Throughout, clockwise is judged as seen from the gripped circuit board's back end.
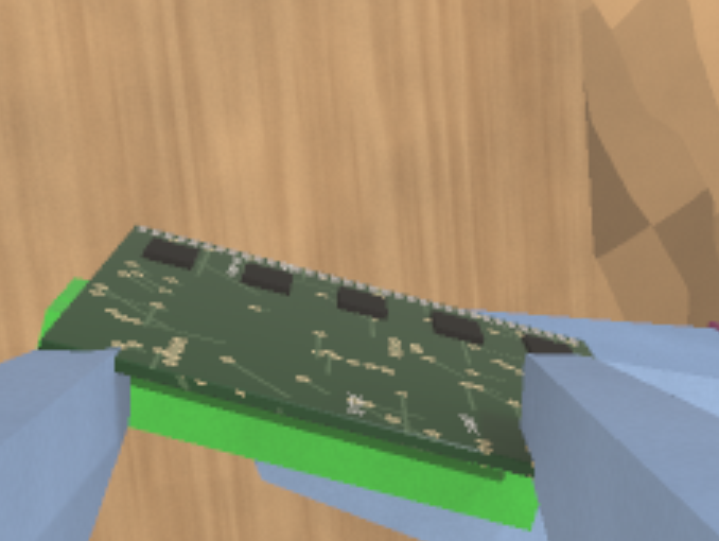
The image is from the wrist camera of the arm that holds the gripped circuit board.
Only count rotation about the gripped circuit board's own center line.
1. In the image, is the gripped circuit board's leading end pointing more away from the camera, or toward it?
away

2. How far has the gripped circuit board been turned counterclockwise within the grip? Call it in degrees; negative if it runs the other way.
-12.8
